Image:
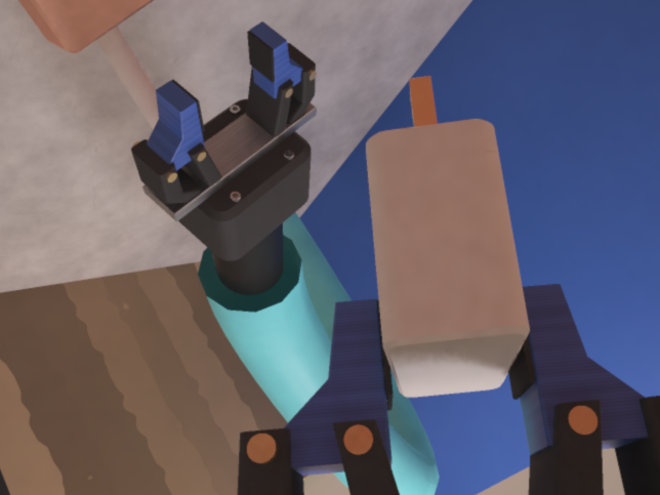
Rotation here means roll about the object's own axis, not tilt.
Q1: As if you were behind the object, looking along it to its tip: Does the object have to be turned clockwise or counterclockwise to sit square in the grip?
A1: clockwise
